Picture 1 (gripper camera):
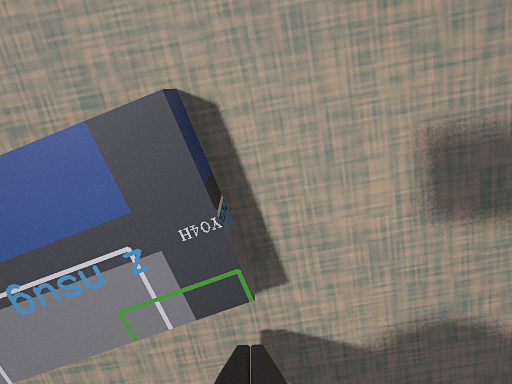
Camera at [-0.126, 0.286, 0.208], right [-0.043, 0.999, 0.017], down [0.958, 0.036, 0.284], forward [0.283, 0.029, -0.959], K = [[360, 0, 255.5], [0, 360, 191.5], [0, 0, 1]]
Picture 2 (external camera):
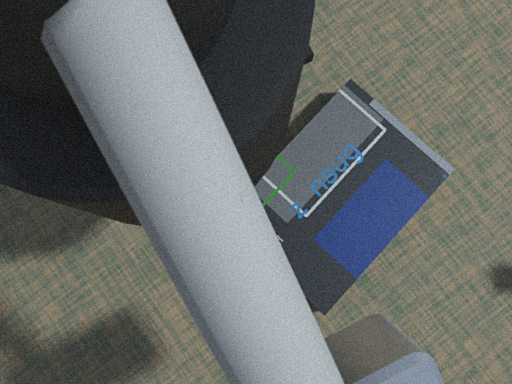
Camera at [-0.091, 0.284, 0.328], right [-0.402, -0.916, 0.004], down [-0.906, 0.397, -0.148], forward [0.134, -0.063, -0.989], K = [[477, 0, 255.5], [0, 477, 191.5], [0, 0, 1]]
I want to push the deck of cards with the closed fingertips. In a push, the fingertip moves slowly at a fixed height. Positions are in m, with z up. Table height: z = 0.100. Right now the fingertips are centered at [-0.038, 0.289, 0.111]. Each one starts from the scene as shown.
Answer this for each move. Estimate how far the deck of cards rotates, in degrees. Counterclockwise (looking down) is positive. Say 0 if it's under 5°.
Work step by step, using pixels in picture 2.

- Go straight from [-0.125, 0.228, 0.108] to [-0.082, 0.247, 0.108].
Center of mass: [334, 195]
Path: [396, 283] to [318, 211]
Looking along the push, its line passes 0.011 m left of the center of mass.
Pushing on the left turns it clockwise.
Answer: -28

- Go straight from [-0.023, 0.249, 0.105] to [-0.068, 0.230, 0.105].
Center of mass: [334, 195]
Path: [262, 102] to [338, 170]
Looking along the push, its line passes 0.011 m left of the center of mass.
Pushing on the left turns it clockwise.
Answer: -24

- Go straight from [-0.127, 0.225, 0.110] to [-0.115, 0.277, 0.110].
Center of mass: [334, 195]
Path: [406, 284] to [289, 306]
Looking along the push, its line passes 0.045 m left of the center of mass.
Pushing on the left turns it clockwise.
Answer: -19

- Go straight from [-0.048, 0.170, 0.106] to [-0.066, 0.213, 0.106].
Center of mass: [334, 195]
Path: [431, 85] to [368, 154]
Looking along the push, its line passes 0.001 m right of the center of mass.
That leaves almost no lever to turn it.
Answer: 0

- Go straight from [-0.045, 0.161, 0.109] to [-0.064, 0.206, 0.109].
Center of mass: [334, 195]
Path: [449, 71] to [383, 142]
The line of the push goes through the center of mass.
That leaves almost no lever to turn it.
Answer: 0

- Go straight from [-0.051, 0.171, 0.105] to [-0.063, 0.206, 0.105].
Center of mass: [334, 195]
Path: [434, 92] to [379, 143]
Looking along the push, its line passes 0.004 m right of the center of mass.
That leaves almost no lever to turn it.
Answer: 0
